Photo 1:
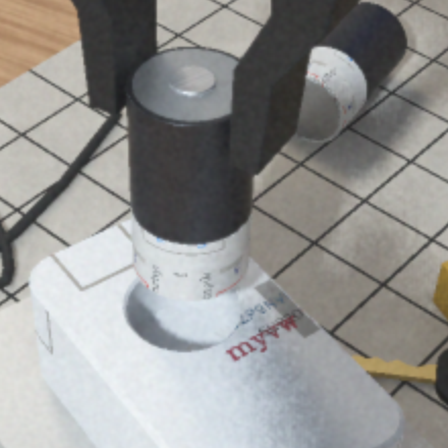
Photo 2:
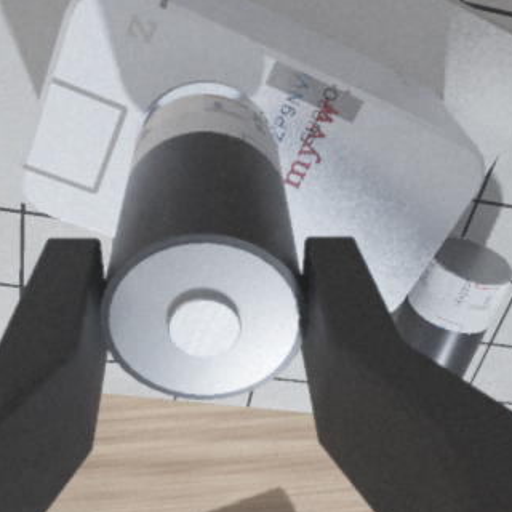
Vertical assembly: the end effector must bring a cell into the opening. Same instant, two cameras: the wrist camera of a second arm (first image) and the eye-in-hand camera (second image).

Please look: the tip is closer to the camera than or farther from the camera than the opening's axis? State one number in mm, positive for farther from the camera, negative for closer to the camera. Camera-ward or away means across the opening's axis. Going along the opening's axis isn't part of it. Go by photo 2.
-4
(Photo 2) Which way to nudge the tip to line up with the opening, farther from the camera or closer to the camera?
farther
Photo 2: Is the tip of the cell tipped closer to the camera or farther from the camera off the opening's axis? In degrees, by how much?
1° farther
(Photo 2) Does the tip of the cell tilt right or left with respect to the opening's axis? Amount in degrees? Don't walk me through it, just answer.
1° right
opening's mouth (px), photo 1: (183, 305)
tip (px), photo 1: (190, 260)
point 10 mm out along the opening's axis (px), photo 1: (184, 281)
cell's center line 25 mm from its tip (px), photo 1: (191, 193)
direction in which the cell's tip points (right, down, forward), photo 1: [-0.01, 0.69, 0.72]
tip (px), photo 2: (207, 164)
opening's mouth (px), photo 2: (207, 151)
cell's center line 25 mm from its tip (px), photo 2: (206, 216)
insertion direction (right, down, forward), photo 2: [-0.09, -0.59, 0.80]
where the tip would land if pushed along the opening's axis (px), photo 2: (206, 137)
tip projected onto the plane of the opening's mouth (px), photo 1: (190, 296)
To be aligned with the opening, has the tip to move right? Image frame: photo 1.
no
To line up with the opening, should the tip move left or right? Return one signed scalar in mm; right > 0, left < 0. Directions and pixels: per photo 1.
-2
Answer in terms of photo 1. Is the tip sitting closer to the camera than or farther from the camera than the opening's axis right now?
farther
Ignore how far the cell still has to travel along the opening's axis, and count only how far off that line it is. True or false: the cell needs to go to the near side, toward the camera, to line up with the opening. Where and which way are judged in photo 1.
True
